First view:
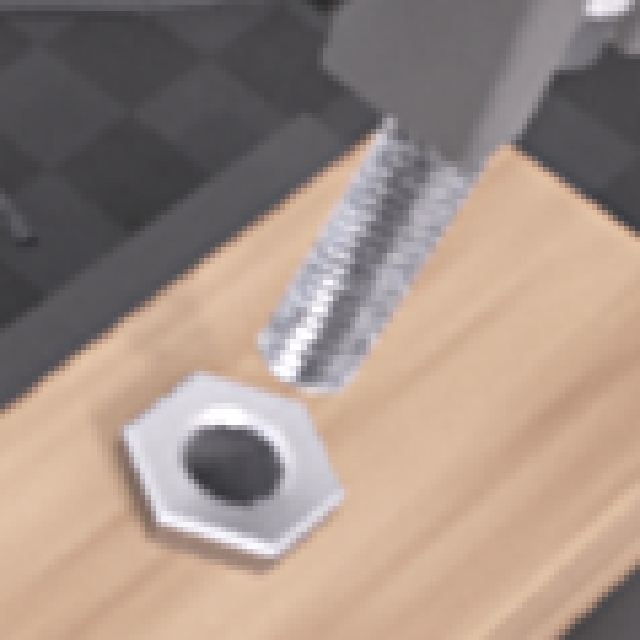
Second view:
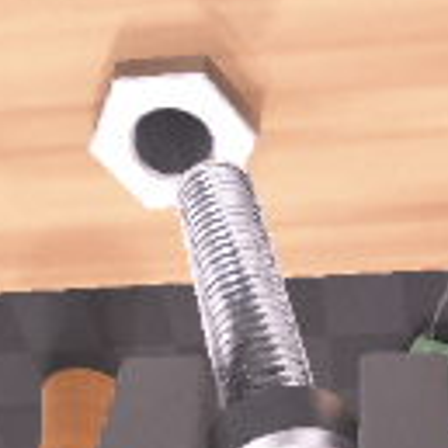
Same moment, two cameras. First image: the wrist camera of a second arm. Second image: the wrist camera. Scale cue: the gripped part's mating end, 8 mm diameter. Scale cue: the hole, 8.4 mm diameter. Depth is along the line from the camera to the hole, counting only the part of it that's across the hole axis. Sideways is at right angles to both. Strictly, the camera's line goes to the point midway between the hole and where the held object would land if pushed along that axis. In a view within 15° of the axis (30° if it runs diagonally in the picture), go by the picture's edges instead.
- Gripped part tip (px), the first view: (303, 362)
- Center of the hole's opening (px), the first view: (235, 458)
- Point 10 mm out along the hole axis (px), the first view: (270, 383)
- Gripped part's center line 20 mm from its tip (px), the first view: (421, 167)
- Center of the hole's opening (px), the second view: (172, 146)
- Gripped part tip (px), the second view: (214, 190)
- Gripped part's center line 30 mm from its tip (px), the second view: (270, 405)
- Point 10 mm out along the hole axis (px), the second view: (160, 207)
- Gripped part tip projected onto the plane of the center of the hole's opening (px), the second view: (221, 140)
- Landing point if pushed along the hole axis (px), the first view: (274, 422)
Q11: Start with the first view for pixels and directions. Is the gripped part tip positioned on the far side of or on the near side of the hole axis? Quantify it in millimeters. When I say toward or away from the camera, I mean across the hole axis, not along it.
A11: Far side, 5 mm
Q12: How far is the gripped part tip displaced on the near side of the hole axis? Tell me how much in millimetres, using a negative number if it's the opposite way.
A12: -5
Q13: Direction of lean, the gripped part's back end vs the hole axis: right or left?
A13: Right
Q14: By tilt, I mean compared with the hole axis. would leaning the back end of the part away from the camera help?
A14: no
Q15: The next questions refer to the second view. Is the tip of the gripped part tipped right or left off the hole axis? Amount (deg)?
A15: Left, 13°
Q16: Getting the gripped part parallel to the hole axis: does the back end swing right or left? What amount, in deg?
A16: Left, 13°
